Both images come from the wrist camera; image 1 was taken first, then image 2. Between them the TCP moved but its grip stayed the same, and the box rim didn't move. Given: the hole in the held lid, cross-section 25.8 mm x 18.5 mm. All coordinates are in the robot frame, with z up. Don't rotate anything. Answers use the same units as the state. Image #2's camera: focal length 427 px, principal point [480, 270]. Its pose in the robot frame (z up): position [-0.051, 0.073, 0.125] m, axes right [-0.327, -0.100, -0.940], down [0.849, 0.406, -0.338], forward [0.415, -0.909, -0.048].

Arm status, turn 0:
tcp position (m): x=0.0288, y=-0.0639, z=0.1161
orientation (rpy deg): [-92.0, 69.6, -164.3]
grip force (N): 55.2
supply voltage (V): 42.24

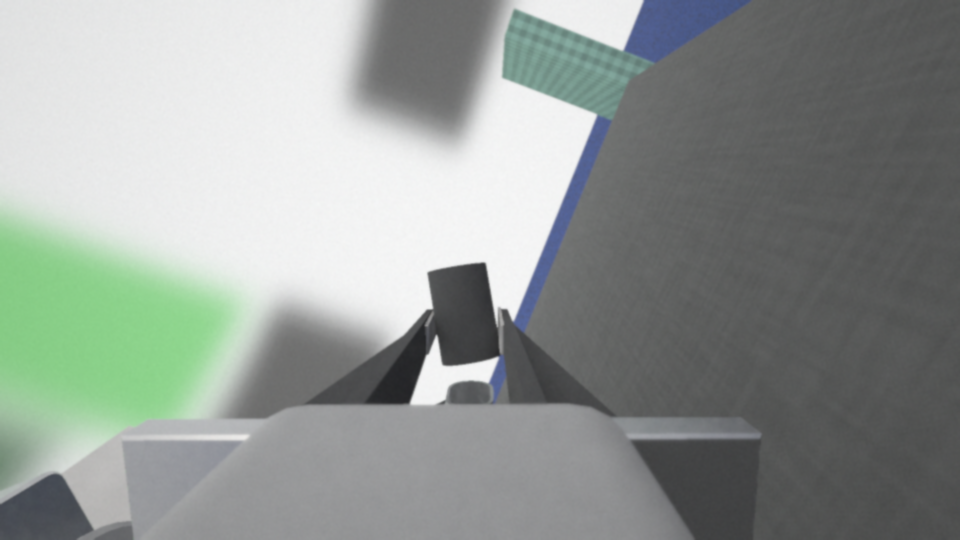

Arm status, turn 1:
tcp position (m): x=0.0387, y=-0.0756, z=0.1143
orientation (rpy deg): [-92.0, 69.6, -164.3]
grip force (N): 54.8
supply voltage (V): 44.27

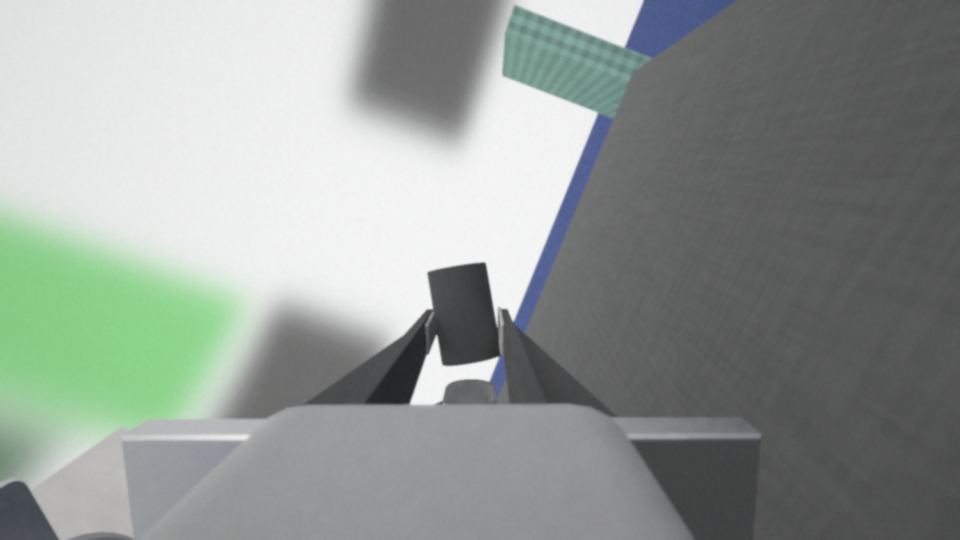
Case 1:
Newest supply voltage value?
44.27 V
